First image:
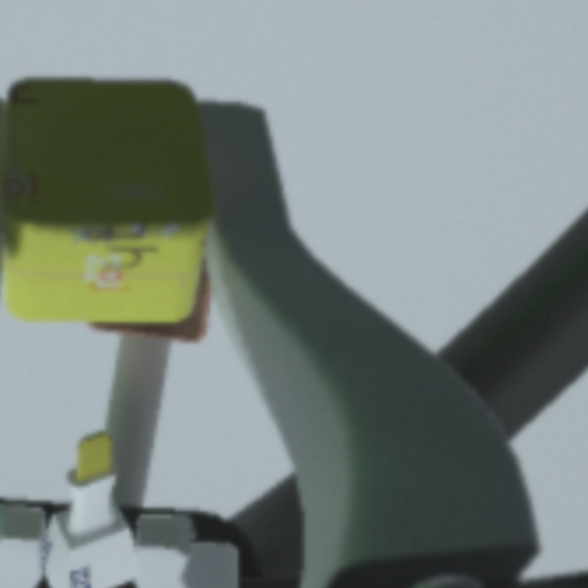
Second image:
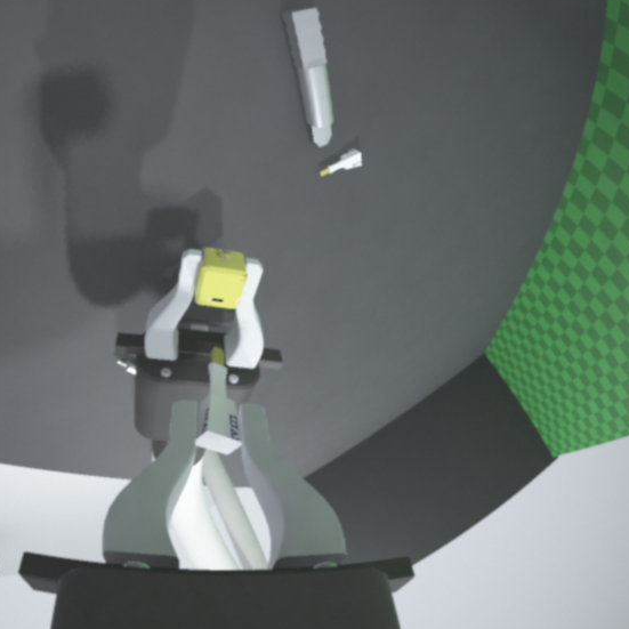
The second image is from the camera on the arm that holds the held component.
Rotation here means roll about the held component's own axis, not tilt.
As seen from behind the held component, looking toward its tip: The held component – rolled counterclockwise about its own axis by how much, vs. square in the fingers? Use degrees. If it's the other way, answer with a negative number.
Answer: -27

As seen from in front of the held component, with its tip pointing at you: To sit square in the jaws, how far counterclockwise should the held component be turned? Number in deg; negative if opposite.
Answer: -27
